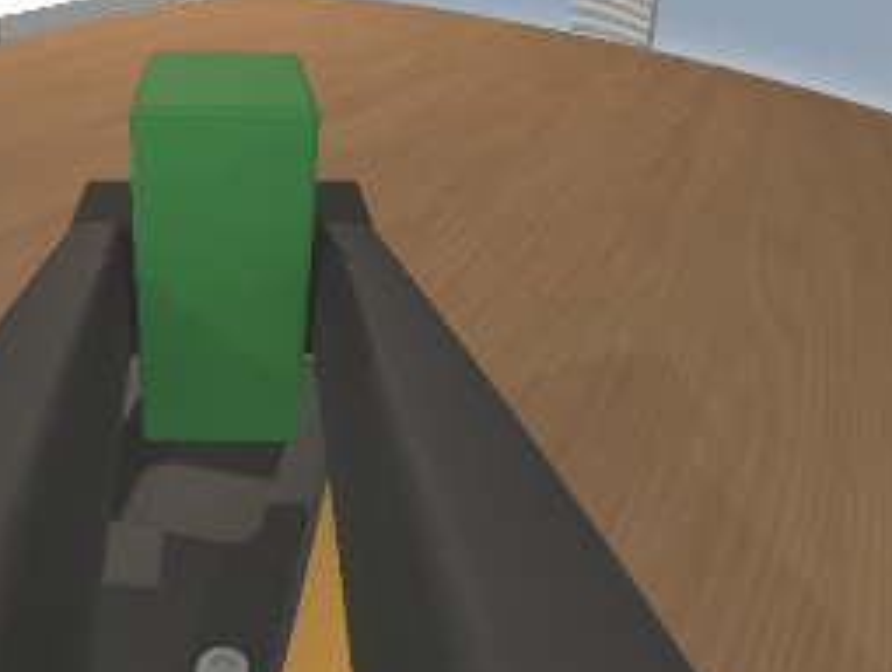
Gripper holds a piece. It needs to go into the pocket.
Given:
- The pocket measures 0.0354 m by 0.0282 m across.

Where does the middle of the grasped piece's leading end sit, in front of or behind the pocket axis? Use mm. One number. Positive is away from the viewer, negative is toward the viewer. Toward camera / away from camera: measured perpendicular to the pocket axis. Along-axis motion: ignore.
-1.7
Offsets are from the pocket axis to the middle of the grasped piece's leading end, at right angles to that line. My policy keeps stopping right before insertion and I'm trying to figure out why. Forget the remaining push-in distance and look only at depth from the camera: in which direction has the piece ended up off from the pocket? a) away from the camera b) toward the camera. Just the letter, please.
b
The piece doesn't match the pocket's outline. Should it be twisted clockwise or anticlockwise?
clockwise
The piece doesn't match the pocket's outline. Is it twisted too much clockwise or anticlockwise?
anticlockwise
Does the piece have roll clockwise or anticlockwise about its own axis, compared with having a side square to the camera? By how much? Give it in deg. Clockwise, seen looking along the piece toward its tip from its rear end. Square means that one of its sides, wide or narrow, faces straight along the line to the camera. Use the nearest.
0°
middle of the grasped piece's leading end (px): (220, 384)
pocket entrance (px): (193, 456)
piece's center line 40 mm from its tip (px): (223, 130)
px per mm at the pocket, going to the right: 6.1
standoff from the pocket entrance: 15.5 mm
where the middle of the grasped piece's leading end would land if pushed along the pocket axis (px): (220, 462)
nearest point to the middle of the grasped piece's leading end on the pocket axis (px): (191, 378)
